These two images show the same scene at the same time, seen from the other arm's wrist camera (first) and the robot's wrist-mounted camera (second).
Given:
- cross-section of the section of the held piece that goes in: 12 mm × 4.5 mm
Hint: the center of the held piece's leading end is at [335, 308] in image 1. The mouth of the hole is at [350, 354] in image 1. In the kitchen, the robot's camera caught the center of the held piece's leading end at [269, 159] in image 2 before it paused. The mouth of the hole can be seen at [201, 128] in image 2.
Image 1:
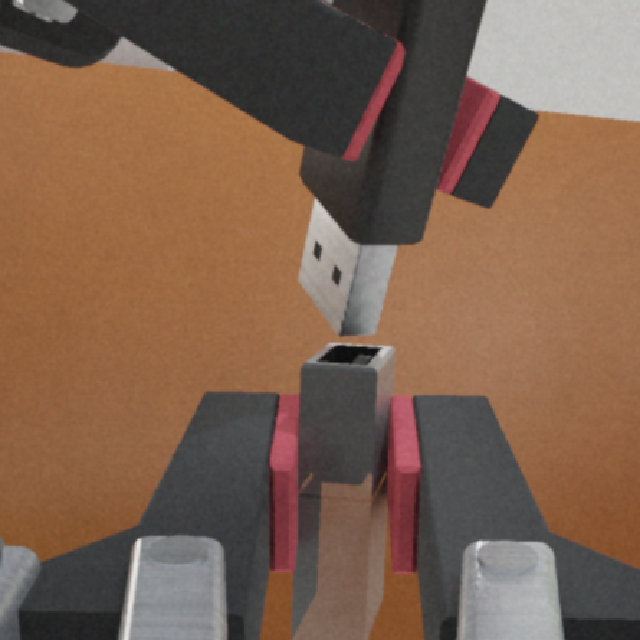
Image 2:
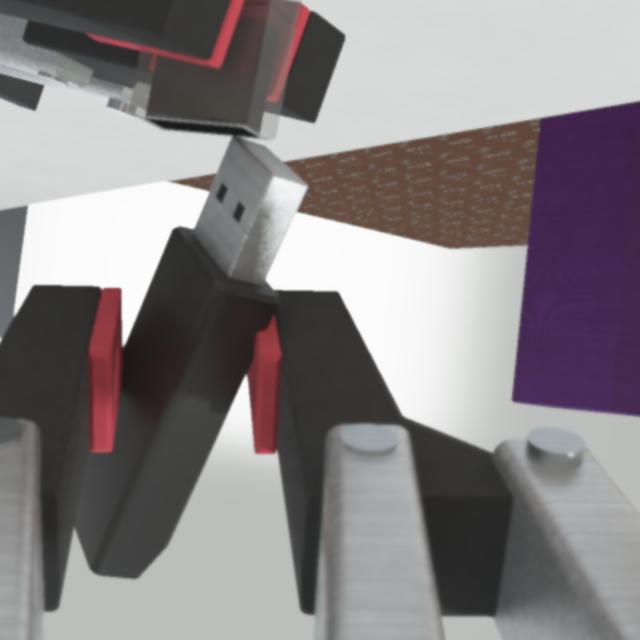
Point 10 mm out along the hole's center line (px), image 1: [355, 255]
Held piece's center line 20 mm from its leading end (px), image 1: [374, 138]
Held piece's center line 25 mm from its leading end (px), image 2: [182, 360]
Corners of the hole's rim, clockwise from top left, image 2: [142, 117], [241, 126], [261, 138], [164, 129]
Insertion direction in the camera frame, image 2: [0.19, -0.98, 0.02]
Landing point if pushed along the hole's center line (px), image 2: [275, 127]
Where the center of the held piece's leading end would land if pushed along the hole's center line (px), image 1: [334, 338]
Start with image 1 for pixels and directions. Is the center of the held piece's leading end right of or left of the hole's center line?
Left
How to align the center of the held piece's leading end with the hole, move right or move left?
Right
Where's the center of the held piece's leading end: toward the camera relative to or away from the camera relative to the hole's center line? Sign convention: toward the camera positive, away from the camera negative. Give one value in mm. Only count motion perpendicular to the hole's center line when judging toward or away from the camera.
-11
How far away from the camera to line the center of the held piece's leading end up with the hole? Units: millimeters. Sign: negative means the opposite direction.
-11
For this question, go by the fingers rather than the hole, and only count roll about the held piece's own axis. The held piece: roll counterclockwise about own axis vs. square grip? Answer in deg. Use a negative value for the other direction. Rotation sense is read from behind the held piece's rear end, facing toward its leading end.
-20
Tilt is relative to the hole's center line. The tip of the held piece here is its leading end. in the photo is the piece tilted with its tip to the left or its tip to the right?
left
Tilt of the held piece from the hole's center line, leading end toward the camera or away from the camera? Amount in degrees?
23° away
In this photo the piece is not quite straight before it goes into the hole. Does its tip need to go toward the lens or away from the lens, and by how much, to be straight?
Toward the lens, 23°
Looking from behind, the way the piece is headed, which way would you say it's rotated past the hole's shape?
Counterclockwise.
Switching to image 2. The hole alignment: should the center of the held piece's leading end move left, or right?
Left
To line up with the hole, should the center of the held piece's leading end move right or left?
Left
